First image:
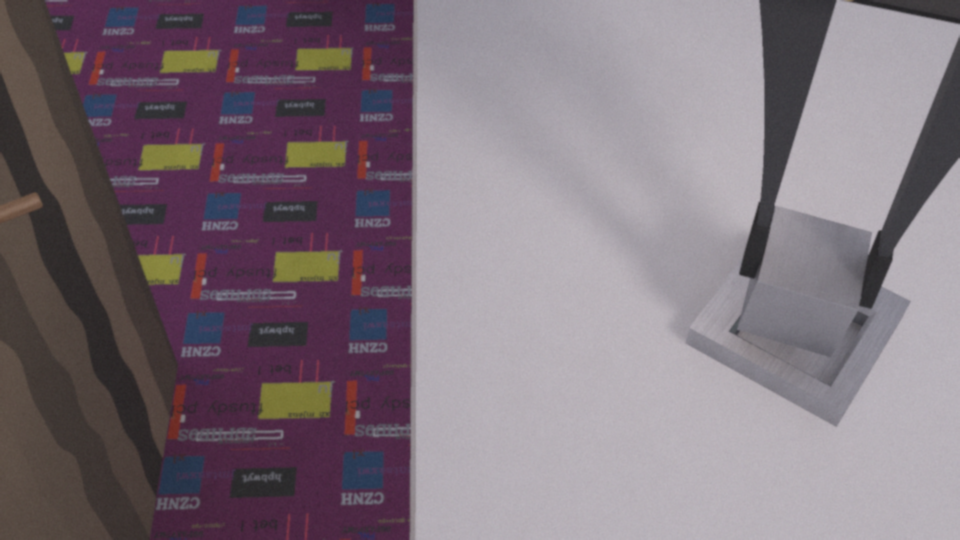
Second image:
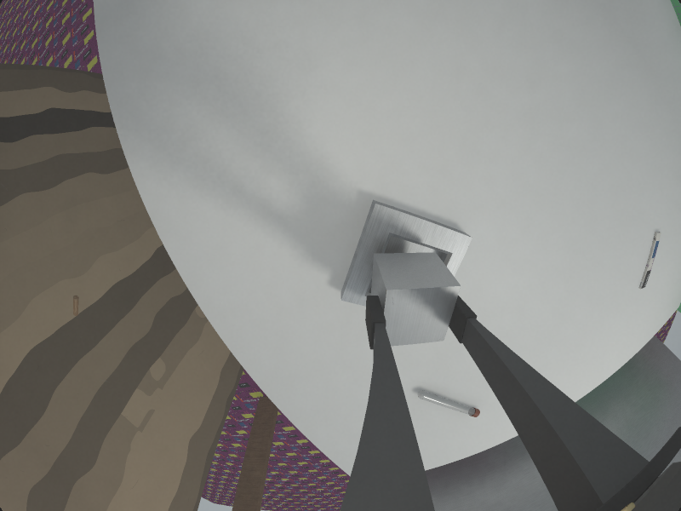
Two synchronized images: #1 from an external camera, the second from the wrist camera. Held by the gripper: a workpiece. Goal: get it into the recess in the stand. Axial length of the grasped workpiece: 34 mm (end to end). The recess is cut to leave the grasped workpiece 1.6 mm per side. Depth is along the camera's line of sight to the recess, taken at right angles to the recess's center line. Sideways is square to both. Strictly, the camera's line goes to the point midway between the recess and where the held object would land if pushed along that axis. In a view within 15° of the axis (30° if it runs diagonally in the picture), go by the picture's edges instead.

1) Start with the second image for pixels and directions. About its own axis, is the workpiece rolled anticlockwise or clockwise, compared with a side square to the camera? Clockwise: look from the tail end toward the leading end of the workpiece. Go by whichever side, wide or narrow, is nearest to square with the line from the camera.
clockwise

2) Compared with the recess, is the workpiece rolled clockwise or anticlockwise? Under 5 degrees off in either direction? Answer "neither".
anticlockwise

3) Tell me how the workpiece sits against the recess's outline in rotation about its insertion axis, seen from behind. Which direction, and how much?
Counterclockwise, 17 degrees

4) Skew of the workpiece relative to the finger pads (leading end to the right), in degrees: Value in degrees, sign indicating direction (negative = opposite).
-3

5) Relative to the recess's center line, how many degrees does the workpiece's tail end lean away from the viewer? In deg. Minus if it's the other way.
+5

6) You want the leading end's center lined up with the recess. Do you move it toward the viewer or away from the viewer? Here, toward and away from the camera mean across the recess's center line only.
away

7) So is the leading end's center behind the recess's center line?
no

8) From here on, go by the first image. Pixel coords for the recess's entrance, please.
(803, 321)

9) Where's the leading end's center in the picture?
(791, 305)

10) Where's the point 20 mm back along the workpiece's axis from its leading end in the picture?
(805, 277)

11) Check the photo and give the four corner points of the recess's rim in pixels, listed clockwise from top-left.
(780, 267), (870, 313), (828, 380), (735, 330)

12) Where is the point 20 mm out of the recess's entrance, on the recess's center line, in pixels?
(815, 290)

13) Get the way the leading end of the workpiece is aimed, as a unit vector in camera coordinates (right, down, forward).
[-0.02, 0.55, 0.83]

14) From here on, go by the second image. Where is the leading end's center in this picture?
(401, 280)

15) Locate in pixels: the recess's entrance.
(409, 274)

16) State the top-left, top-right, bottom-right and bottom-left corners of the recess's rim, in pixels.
(391, 236), (448, 255), (423, 307), (368, 294)

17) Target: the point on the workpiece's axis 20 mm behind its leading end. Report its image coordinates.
(411, 301)

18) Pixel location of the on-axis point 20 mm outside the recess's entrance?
(417, 291)

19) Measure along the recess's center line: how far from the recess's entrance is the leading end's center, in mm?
7.4 mm

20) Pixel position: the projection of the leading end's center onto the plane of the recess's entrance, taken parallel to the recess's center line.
(399, 274)

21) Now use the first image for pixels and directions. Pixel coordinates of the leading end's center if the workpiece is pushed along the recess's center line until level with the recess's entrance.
(787, 317)
